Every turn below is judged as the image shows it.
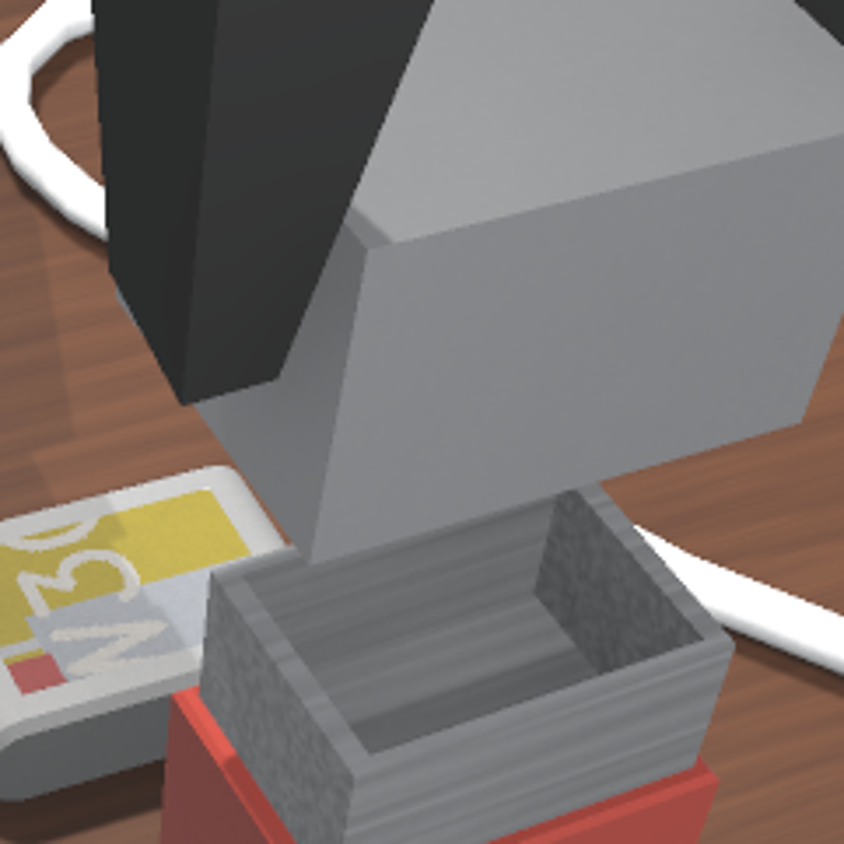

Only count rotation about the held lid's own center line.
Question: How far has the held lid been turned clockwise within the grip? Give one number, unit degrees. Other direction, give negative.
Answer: 0
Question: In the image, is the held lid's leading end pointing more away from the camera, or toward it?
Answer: Away
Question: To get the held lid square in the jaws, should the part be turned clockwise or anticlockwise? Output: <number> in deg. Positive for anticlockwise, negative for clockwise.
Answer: 0
